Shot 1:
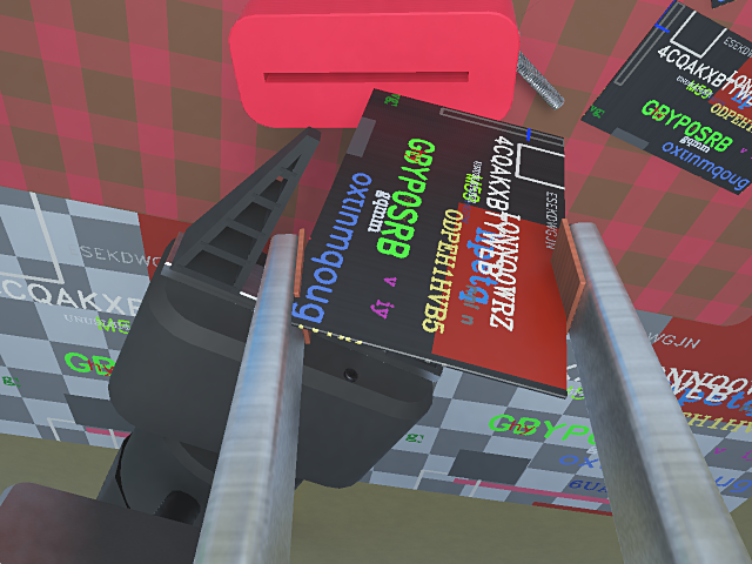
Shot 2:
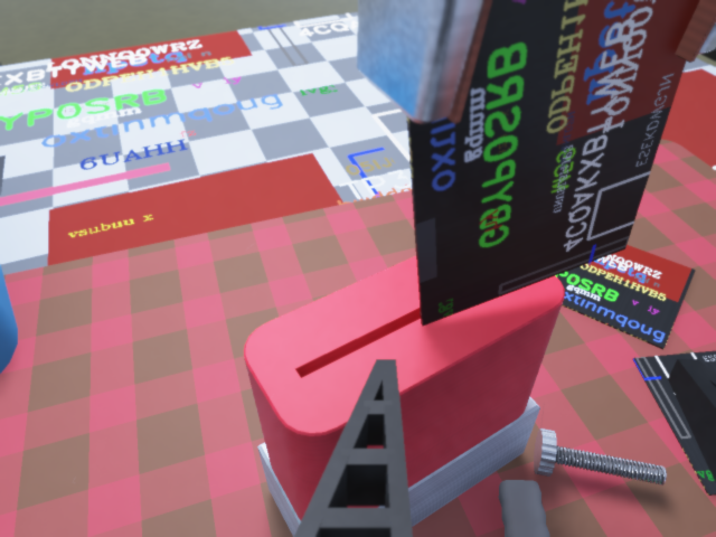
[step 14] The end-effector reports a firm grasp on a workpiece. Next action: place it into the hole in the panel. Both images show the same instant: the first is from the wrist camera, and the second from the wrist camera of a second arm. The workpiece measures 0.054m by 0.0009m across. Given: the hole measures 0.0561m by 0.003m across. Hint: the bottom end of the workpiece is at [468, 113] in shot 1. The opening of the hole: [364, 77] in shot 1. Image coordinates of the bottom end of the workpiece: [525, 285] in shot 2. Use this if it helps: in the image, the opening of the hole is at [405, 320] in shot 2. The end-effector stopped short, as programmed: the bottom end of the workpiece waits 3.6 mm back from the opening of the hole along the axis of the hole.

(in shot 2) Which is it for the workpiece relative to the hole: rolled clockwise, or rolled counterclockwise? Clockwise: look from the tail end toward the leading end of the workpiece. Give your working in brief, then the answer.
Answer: Across its leading end, its midline runs from [427, 323] to [619, 250]
Matched to the hole, that would run from [439, 339] to [603, 237]
So it's rolled about 12° clockwise
Answer: Clockwise
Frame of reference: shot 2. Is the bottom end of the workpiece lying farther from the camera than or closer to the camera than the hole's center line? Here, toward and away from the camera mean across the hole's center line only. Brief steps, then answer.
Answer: Shot 2: leading end at [525, 285], hole at [405, 320]
Shot 1: leading end at [468, 113], hole at [364, 77]
Let g be the gap along the axis, d the offset away from shot 2's camera, and s the offset to the right in shot 2
s ≈ 26.0 mm
In shot 2 it looks 10.3 mm out along the axis: 0.66 g + 0.74 d - 0.11 s = 10.3
In shot 1 it looks 3.7 mm out along the axis: 0.46 g - 0.74 d + 0.49 s = 3.7
Solving: g = 3.7 mm, d = 14.5 mm
Answer: Farther
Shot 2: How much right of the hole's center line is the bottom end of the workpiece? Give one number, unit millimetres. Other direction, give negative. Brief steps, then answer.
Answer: Leading end at [525, 285], hole at [405, 320]
Gap along the axis ≈ 3.6 mm
Pushed straight in, it lands at [523, 296]
Its miss has a component of 111.9 px right
Scale that way ≈ 4.3 px/mm
Offset = 111.9 / 4.3 = 26.0 mm
Answer: 26.0
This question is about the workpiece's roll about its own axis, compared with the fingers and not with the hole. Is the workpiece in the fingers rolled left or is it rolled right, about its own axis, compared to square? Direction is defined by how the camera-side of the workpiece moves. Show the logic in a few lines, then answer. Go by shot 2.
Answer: Across its leading end, its midline runs from [427, 323] to [619, 250]
Square in the fingers, that would run from [439, 339] to [603, 237]
So it's rolled about 12° left
Answer: Left
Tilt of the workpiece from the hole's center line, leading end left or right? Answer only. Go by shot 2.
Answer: Right
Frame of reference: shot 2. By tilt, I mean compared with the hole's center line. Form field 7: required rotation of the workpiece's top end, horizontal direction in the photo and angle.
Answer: Right, 5°
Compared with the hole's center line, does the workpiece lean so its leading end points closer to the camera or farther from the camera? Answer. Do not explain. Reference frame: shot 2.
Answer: Farther
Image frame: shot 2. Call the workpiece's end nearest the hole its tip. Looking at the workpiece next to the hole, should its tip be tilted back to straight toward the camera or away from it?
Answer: Its tip should be tilted back toward the camera.
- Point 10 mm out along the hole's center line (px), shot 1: [361, 95]
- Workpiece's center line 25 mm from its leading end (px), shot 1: [457, 165]
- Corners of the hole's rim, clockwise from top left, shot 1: [263, 73], [468, 71], [468, 81], [265, 83]
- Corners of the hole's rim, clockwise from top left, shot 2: [294, 368], [492, 271], [500, 278], [301, 378]
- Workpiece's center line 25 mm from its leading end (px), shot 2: [537, 207]
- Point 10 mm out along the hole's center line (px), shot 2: [407, 290]
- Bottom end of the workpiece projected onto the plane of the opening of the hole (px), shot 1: [467, 107]
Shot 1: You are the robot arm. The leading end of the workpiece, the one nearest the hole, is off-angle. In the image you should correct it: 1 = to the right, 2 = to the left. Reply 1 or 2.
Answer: 2
